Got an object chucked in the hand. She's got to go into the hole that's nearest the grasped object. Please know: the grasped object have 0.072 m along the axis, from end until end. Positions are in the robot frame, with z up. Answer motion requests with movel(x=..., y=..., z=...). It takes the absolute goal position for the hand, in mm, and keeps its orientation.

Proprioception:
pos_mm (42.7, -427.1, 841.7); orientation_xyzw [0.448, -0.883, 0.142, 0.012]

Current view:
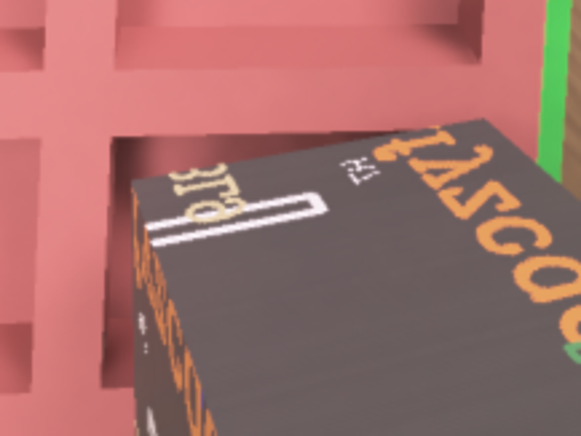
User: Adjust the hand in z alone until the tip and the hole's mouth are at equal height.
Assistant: movel(x=42.7, y=-427.1, z=835.5)

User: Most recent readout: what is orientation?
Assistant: [0.448, -0.883, 0.142, 0.012]

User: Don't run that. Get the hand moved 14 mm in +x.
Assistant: movel(x=56.7, y=-427.1, z=841.7)
